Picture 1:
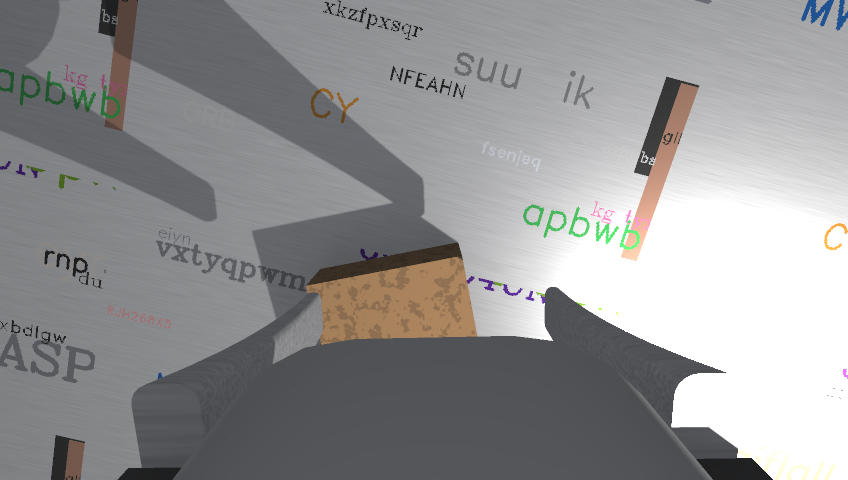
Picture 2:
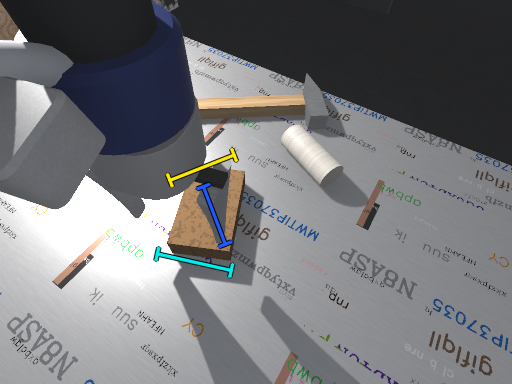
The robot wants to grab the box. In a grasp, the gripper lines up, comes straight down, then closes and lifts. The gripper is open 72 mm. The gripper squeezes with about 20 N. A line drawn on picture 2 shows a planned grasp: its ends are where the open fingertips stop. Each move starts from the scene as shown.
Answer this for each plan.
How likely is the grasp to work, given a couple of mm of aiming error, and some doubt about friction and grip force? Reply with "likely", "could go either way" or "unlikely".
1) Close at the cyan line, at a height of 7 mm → unlikely
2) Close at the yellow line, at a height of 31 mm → unlikely
